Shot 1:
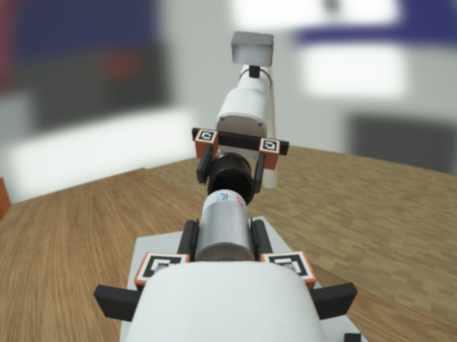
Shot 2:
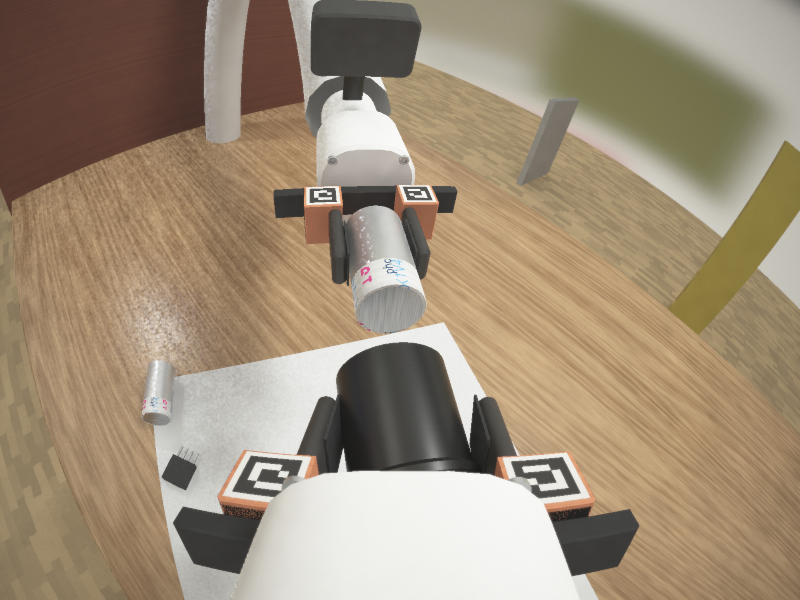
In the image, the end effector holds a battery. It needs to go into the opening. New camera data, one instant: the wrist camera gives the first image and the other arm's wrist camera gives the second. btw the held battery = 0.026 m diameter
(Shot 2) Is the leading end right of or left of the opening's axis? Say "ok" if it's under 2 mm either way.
right
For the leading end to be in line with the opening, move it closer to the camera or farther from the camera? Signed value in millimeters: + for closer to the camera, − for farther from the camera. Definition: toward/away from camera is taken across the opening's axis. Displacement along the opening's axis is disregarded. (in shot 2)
1.3
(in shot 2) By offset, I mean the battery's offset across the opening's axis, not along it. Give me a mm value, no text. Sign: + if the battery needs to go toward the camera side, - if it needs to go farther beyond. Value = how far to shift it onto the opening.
1.3
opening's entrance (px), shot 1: (231, 190)
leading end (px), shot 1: (224, 208)
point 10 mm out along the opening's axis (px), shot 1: (231, 196)
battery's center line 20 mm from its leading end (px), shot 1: (224, 227)
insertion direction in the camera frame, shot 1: [-0.02, -0.32, 0.95]
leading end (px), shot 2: (391, 311)
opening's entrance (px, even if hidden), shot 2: (390, 374)
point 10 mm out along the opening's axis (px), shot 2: (385, 349)
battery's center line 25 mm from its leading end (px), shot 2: (381, 265)
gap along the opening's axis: 26.8 mm
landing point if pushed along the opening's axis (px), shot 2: (405, 373)
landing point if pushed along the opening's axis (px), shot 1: (224, 191)
